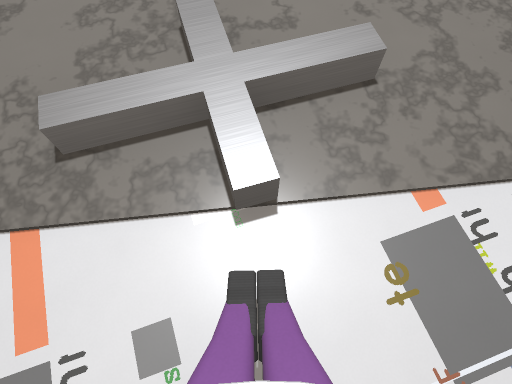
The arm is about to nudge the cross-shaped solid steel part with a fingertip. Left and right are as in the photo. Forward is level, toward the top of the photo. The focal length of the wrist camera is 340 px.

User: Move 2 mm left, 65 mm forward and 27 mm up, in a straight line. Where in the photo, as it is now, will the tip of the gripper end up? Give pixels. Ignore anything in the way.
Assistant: (250, 82)

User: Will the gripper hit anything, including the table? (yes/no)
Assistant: no

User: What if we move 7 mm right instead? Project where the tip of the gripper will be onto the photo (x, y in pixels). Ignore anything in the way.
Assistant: (275, 283)

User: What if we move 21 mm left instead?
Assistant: (196, 283)

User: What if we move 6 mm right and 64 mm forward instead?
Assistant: (269, 129)

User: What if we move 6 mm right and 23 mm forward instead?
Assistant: (271, 220)
